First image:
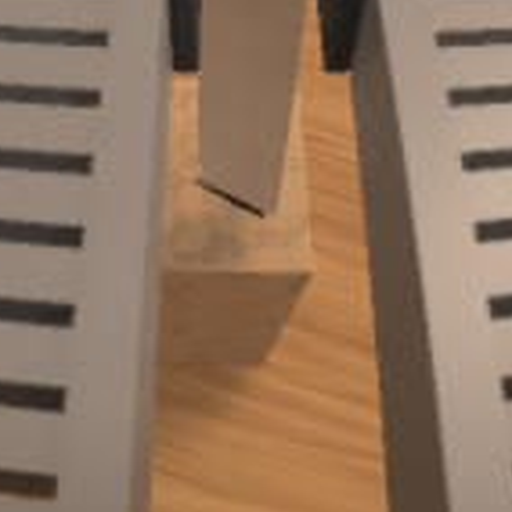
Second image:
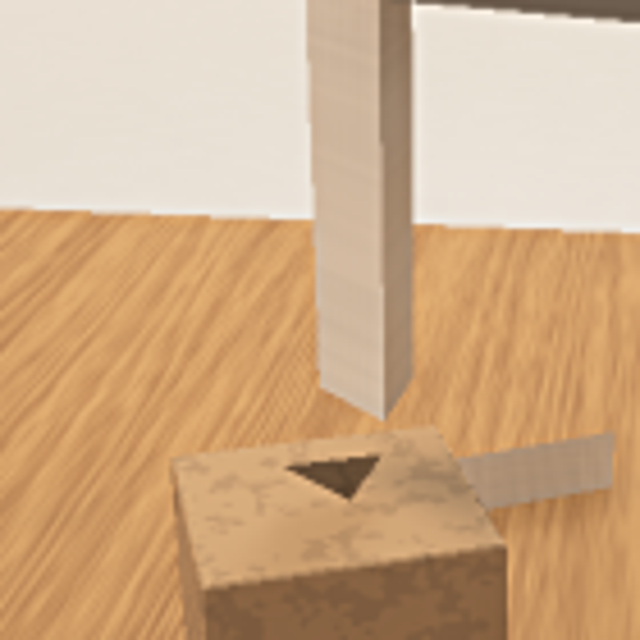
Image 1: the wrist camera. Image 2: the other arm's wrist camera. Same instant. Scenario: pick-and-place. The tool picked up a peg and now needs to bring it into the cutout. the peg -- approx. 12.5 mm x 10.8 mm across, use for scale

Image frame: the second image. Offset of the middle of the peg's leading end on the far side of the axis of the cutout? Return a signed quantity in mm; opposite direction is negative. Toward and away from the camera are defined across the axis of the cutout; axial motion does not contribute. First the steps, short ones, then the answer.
The second image: leading end at (373, 394), cutout at (338, 473)
The first image: leading end at (249, 180), cutout at (239, 182)
Let g be the gap along the axis, d the offset away from the second image's camera, and s the offset to the right in the second image
s ≈ 4.7 mm
In the second image it looks 9.8 mm out along the axis: 0.89 g + 0.46 d - 0.01 s = 9.8
In the first image it looks 1.3 mm across the axis (right is positive): 1.0 d + 0.03 s = 1.3
Solving: g = 10.5 mm, d = 1.2 mm
Answer: 1.2
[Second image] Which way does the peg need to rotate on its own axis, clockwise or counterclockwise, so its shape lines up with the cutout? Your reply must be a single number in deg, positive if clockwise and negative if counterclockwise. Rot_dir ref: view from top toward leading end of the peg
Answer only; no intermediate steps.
-1
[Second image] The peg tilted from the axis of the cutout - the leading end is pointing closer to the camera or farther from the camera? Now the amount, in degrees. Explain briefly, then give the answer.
If it were straight, the peg would be seen about 65° from end-on
It's seen about 61° from end-on
Its top leans 65 - 61 = 4° closer to the camera, so its leading end points farther from the camera
Answer: farther, 4°
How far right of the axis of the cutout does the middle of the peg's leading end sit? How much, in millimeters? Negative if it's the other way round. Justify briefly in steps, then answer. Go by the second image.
Leading end at (373, 394), cutout at (338, 473)
Gap along the axis ≈ 10.4 mm
Pushed straight in, it lands at (374, 467)
Its miss has a component of 36.4 px right
Scale that way ≈ 7.77 px/mm
Offset = 36.4 / 7.77 = 4.7 mm
Answer: 4.7
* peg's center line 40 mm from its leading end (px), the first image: (263, 10)
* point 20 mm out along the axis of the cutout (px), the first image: (254, 119)
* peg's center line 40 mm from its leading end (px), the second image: (367, 91)
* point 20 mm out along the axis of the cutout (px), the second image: (333, 329)
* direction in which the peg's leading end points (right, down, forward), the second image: [-0.01, 0.88, 0.47]
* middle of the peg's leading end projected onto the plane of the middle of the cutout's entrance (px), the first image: (241, 209)
